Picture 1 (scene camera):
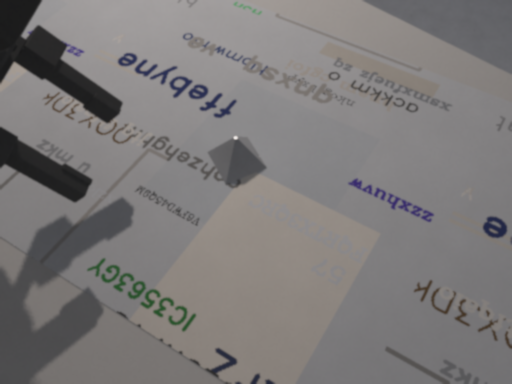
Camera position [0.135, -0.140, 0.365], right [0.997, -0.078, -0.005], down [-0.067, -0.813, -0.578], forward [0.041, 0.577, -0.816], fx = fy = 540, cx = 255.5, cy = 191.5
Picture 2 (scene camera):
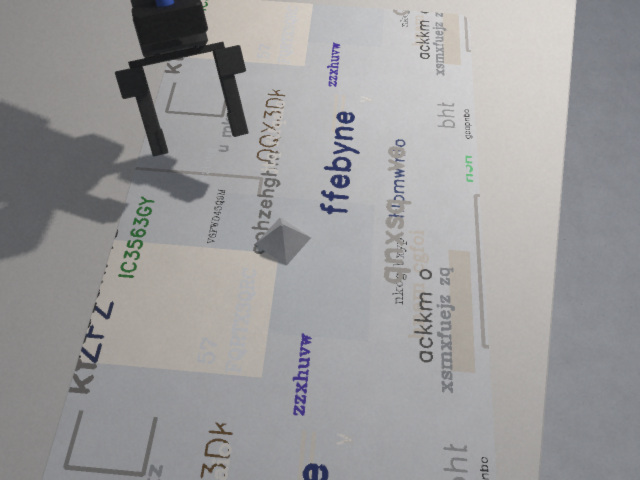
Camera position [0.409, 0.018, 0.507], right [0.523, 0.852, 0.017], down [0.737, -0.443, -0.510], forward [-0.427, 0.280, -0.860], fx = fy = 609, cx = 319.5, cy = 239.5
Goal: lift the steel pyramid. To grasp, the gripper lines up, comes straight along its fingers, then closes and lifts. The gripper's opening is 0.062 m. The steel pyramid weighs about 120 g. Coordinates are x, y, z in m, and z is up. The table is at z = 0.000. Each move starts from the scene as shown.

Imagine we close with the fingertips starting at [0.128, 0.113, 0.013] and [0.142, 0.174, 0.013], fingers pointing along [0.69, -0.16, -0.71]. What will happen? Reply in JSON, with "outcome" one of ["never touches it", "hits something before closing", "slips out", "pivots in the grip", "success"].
{"outcome": "slips out"}

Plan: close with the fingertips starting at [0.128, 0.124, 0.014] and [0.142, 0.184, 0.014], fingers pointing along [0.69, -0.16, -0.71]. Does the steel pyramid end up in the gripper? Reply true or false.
false
